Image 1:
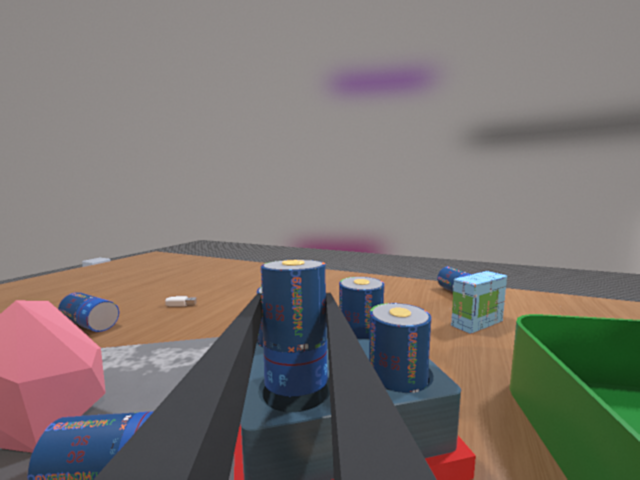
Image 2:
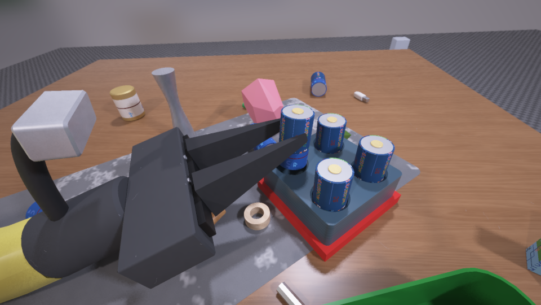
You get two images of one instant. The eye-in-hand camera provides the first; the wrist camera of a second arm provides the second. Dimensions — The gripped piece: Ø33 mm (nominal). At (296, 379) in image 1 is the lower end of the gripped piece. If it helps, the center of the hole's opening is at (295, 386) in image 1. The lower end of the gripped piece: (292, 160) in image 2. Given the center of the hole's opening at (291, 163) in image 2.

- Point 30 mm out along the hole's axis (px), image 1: (294, 333)
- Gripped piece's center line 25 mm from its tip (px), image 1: (295, 332)
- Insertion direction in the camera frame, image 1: [0.01, 0.99, 0.16]
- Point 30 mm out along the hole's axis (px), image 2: (292, 142)
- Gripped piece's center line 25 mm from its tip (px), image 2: (294, 142)
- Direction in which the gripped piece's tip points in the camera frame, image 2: [-0.03, 0.80, 0.60]
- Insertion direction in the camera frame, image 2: [0.04, 0.77, 0.63]
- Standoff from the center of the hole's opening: 4.3 mm
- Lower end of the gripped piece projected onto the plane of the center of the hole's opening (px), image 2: (292, 163)
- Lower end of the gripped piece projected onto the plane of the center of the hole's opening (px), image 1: (296, 386)
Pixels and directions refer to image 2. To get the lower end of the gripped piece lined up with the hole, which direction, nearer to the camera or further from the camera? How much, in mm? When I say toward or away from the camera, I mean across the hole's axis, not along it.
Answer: 0.3 mm further
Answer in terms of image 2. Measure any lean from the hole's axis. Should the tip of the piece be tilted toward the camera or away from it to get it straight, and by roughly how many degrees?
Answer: Away from the camera, 3°
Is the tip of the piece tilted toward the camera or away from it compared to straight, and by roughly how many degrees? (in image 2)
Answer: Toward the camera, 3°
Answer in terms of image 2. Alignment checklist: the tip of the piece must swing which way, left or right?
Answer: right
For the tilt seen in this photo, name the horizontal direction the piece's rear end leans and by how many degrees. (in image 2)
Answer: Right, 4°
